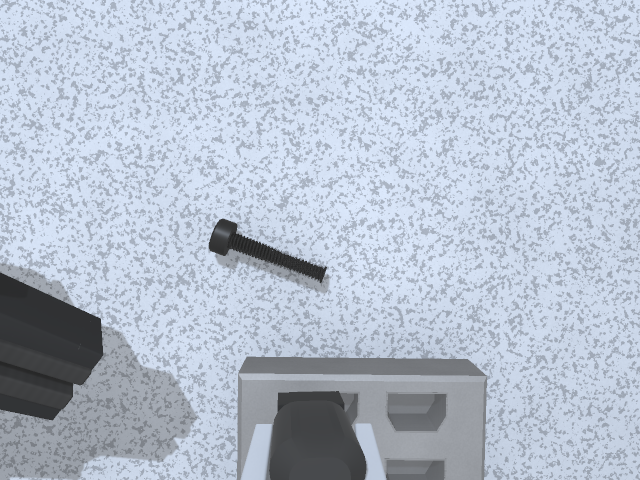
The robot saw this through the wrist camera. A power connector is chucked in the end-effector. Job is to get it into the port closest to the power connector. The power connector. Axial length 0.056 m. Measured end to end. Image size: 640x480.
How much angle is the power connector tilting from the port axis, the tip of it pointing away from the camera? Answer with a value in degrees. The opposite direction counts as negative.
7

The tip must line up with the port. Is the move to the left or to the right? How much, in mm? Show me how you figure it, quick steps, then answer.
Tip at (308, 411), port at (328, 411)
Gap along the axis ≈ 10.6 mm
Pushed straight in, it lands at (309, 400)
Its miss has a component of 19.0 px to the left
Scale that way ≈ 2.49 px/mm
Offset = 19.0 / 2.49 = 7.6 mm
Answer: 7.6 mm right

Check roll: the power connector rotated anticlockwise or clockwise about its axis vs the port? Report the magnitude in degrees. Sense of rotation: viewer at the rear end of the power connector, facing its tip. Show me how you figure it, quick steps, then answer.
Across its tip, its midline runs from (278, 412) to (338, 410)
Matched to the port, that would run from (278, 411) to (338, 410)
So it's rolled about 1° anticlockwise
Answer: 1° anticlockwise

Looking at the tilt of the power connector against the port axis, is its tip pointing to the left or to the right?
Left

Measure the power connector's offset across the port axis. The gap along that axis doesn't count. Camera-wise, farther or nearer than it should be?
Nearer

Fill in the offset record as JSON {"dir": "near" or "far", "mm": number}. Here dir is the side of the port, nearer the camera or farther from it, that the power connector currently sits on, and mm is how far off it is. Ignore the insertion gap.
{"dir": "near", "mm": 4.9}

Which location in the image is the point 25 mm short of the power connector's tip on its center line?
(312, 435)

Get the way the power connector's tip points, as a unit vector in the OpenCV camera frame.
[-0.08, 0.08, 0.99]

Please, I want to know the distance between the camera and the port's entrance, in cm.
19.0 cm
